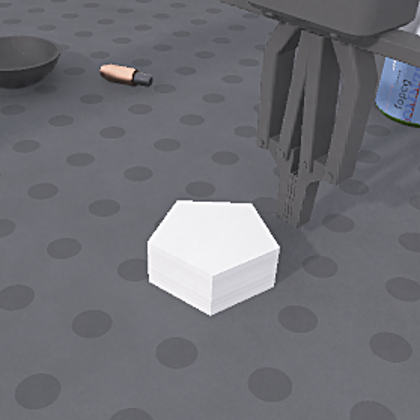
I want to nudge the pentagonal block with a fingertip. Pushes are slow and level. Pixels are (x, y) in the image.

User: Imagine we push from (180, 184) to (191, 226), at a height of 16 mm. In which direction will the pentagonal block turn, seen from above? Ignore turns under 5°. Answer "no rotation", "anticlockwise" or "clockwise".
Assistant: anticlockwise
